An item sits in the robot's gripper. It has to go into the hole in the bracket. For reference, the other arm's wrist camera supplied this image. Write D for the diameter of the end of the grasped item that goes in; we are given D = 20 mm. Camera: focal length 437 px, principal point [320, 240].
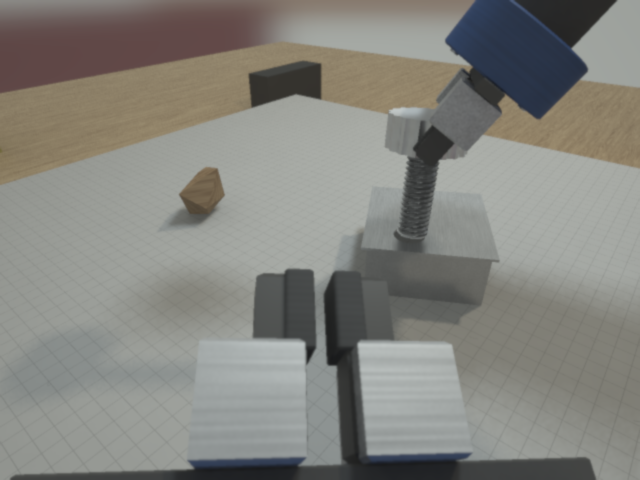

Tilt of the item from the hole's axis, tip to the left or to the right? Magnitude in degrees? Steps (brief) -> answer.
Tip at [411, 233]
50 mm back along its center line: [423, 157]
If it were straight, that would be at [420, 160]
The difference has a component of 2.5 px to the right
At about 1.73 px/mm, that's 2.5 / 1.73 = 1.4 mm
Its tail end leans asin(1.4 / 50) = 2° that way, so its tip points to the left
Final answer: 2° left
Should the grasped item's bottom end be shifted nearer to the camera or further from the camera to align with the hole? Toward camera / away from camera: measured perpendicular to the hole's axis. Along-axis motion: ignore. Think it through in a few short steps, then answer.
Tip at [411, 233], hole at [409, 234]
Gap along the axis ≈ 4.5 mm
Pushed straight in, it lands at [411, 239]
Its miss has a component of 3.8 px nearer to the camera
Scale that way ≈ 0.8 px/mm
Offset = 3.8 / 0.8 = 4.7 mm
Final answer: further
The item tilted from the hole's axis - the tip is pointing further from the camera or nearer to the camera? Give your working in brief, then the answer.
If it were straight, the item would be seen about 59° from end-on
It's seen about 67° from end-on
Its tail end leans 67 - 59 = 8° further from the camera, so its tip points nearer to the camera
Final answer: nearer
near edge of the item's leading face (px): [411, 238]
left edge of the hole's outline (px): [393, 233]
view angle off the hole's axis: 59°
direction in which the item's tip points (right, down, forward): [-0.05, 0.90, 0.43]
